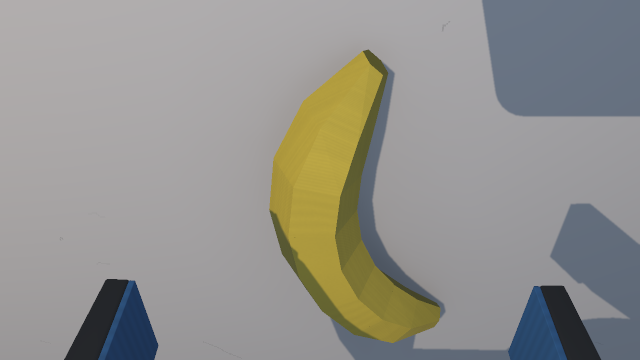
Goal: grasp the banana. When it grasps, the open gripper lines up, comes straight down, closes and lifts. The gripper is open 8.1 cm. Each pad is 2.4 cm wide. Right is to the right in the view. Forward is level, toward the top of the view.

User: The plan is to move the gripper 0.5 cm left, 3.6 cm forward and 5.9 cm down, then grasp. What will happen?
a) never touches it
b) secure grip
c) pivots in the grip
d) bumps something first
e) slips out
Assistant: e

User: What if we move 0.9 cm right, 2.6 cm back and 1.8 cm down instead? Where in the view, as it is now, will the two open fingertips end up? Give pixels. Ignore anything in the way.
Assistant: (216, 317) and (510, 322)

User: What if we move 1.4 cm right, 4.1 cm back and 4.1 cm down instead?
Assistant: (251, 285) and (499, 289)
